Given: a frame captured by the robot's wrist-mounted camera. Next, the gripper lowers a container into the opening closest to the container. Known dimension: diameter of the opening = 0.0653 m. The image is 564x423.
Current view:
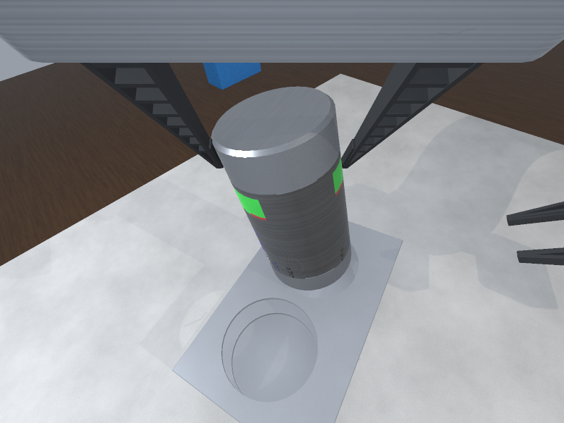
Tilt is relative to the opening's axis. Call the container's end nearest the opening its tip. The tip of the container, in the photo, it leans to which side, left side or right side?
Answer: right
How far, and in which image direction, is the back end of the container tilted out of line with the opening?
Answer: 8° to the left
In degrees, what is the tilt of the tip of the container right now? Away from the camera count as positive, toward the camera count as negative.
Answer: -3°
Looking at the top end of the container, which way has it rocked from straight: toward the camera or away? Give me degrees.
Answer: Away from the camera, 3°
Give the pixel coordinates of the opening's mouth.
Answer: [316, 259]
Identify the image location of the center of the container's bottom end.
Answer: [310, 255]
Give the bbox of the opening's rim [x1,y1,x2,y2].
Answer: [277, 227, 358, 297]
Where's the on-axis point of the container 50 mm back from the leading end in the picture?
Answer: [298, 212]
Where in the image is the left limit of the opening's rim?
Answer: [277, 260]
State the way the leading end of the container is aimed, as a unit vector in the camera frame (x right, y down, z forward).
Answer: [0.23, 0.68, 0.70]
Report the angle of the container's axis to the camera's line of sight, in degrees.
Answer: 36°
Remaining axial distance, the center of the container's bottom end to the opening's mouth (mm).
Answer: 4.9 mm
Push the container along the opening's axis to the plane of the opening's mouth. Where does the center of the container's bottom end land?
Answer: [310, 258]
